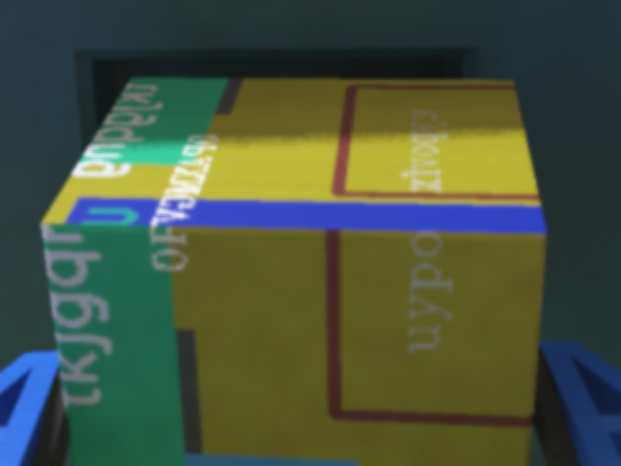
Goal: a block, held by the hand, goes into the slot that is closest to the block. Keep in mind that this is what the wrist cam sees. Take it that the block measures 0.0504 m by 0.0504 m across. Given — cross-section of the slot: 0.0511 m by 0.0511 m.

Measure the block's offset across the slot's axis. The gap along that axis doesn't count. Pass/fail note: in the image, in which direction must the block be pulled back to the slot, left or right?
Left

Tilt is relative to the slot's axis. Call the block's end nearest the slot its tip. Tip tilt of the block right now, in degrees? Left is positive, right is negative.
-5.6°
